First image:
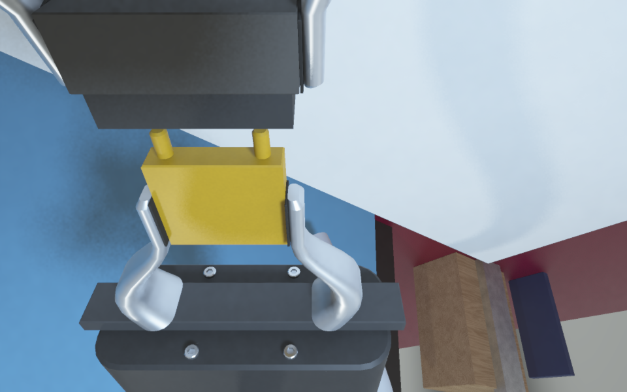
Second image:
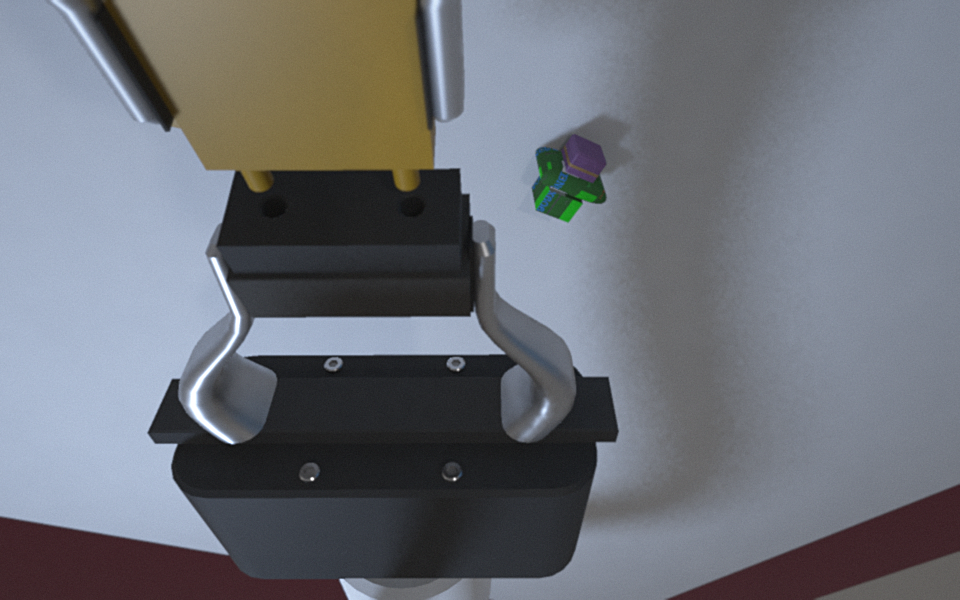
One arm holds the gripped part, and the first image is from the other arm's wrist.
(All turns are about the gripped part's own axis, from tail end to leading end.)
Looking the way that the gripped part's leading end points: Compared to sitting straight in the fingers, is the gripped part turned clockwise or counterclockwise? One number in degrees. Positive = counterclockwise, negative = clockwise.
0.0

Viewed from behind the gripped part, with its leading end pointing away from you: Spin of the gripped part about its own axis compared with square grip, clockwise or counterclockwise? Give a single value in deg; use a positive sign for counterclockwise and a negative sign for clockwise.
0.0

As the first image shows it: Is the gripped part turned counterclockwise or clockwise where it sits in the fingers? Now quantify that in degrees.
0.0°
